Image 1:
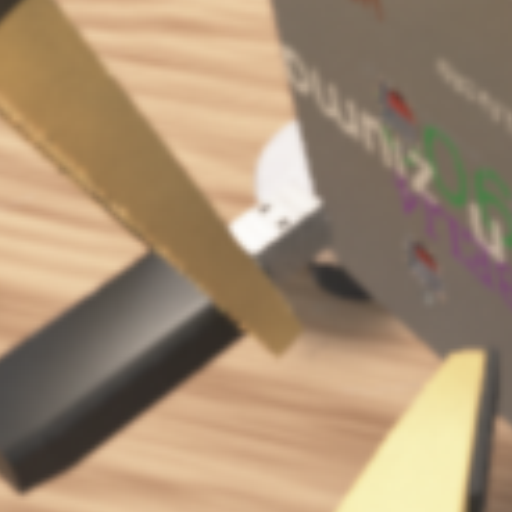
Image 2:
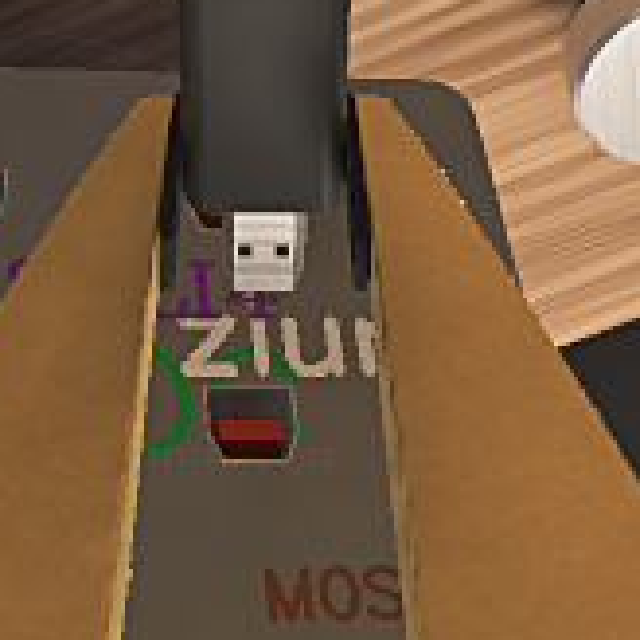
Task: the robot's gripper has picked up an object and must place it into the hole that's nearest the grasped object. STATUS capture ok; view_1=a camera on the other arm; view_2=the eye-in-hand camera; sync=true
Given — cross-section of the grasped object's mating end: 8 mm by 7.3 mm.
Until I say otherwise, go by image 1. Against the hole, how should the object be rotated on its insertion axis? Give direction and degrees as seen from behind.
Anticlockwise 5.6°

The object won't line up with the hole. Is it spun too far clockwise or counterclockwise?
It's spun 5.6° too far clockwise.

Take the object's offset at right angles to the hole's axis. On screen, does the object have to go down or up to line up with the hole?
Up

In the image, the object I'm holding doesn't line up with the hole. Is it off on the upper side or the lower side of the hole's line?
lower

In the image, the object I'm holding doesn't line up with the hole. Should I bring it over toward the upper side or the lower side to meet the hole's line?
upper

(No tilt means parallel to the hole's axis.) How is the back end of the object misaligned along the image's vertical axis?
Tilted down

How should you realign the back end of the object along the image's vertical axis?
Tilt it up

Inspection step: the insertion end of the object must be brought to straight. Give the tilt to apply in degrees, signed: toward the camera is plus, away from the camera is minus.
4.5°

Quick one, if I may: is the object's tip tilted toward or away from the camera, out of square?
Away

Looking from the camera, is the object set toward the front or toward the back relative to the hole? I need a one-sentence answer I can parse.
It is set toward the back.

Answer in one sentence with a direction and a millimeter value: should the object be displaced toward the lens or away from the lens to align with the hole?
It should be displaced 5 mm toward the lens.

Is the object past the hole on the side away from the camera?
Yes
